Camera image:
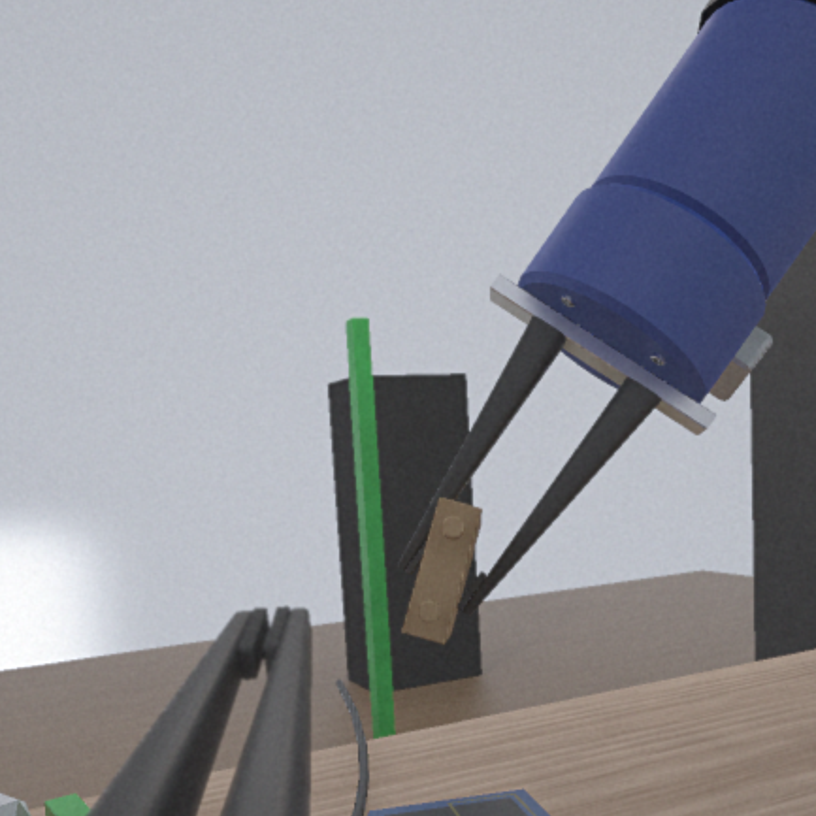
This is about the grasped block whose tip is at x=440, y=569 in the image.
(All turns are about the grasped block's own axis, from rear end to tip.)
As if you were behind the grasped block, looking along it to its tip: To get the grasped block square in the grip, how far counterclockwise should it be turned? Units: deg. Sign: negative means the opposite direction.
19
